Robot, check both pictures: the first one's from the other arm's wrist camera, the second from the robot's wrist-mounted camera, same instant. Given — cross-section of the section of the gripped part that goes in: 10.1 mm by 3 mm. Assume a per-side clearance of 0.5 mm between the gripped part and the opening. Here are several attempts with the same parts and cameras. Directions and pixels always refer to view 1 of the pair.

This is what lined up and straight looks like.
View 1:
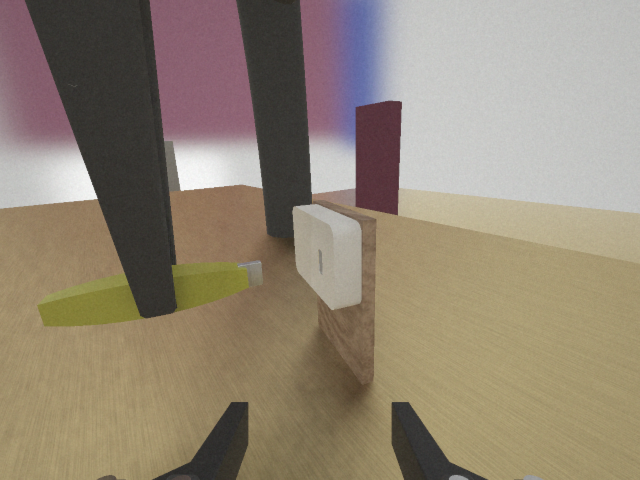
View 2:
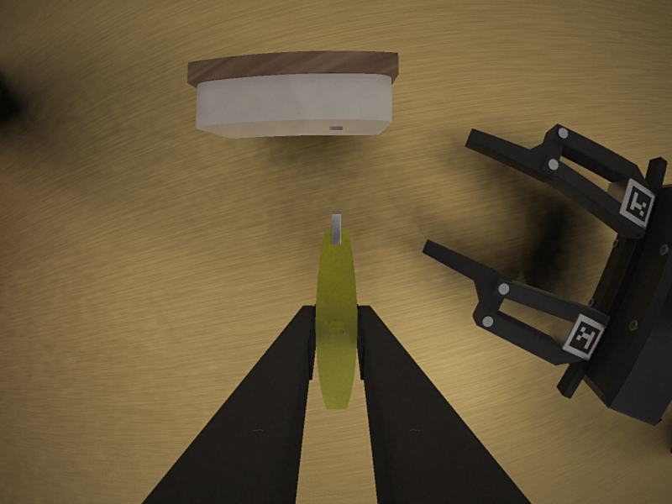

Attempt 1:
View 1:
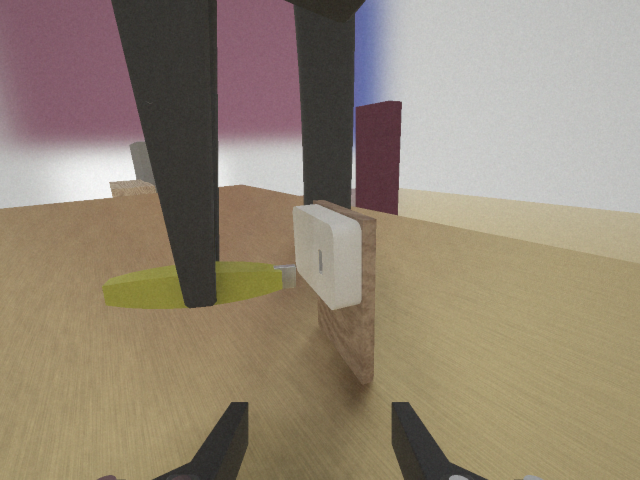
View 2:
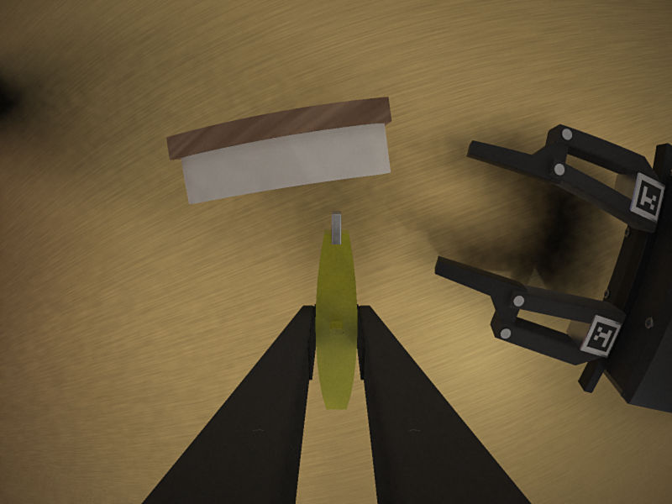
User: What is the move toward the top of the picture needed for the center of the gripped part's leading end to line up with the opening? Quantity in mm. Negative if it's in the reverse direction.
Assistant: +4.0

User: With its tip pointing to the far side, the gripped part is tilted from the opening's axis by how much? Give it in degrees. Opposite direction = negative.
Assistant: -6

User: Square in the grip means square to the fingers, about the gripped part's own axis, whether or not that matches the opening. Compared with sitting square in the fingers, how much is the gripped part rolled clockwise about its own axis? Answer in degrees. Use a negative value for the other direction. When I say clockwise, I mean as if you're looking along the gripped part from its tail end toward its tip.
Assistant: 0

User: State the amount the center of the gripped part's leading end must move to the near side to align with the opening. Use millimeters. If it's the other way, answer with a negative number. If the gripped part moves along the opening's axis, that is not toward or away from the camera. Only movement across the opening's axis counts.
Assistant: +2.5

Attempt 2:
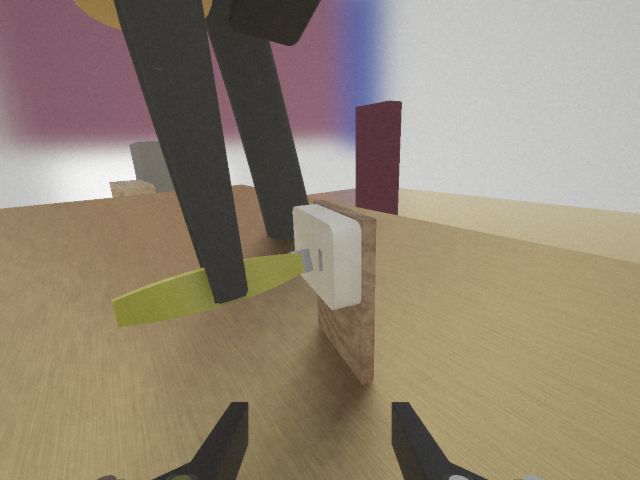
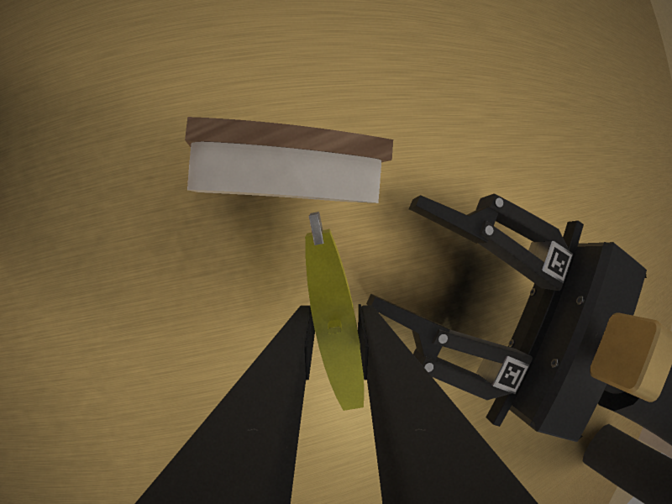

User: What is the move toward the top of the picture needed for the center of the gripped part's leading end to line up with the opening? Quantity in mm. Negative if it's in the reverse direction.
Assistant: -2.0

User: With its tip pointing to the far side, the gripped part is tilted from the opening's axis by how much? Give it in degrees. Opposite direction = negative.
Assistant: +15

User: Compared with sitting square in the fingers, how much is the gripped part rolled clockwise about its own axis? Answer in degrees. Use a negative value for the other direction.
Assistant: 0

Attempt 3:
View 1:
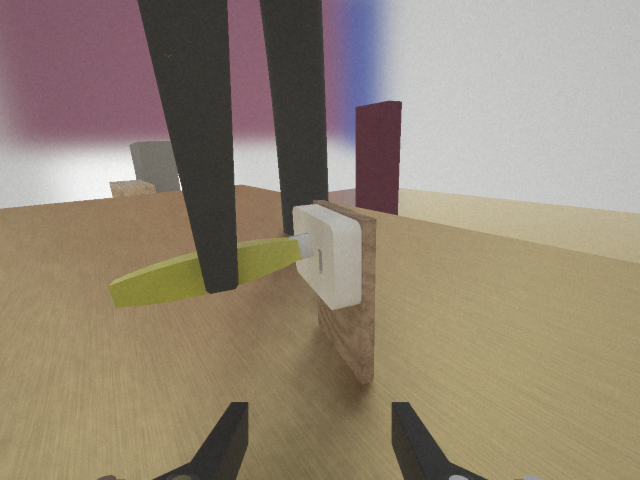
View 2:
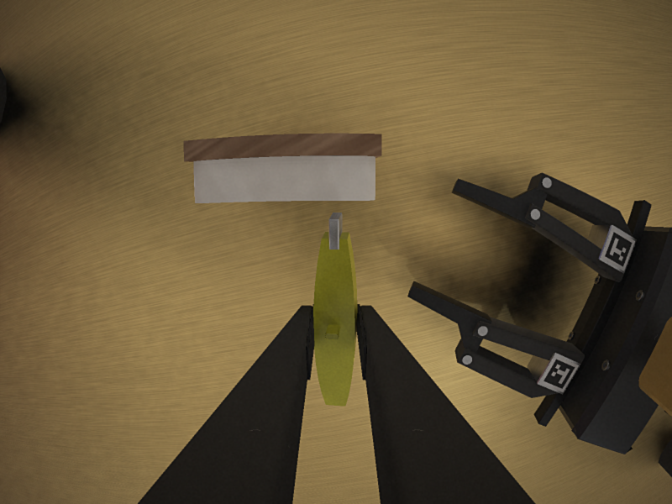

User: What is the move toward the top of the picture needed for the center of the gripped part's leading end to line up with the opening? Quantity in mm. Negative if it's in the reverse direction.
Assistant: -8.3

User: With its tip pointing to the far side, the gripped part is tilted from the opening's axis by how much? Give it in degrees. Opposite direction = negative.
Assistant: -2

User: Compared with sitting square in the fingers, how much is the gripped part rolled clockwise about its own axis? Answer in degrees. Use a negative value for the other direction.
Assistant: -6

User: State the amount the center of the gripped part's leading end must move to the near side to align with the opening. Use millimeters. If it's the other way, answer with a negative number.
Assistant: -6.8

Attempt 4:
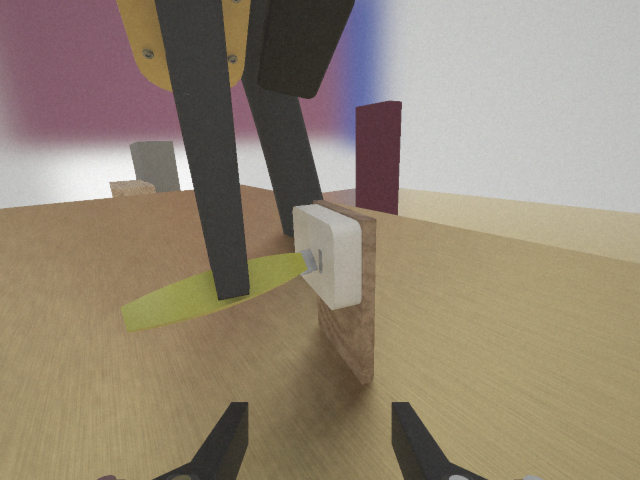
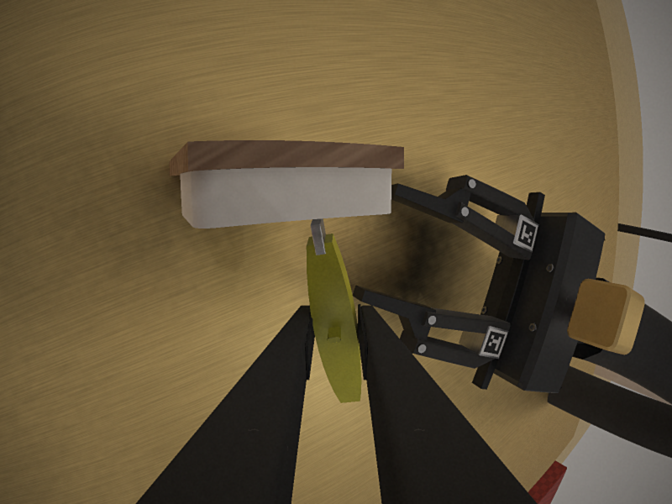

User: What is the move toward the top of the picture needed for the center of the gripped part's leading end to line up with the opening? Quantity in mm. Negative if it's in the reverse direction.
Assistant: -1.6

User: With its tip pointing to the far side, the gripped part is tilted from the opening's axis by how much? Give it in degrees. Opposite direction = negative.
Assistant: +10

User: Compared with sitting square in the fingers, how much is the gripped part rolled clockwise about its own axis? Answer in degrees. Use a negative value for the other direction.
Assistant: -2

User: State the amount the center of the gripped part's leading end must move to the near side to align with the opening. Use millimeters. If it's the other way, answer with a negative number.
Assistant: +0.7
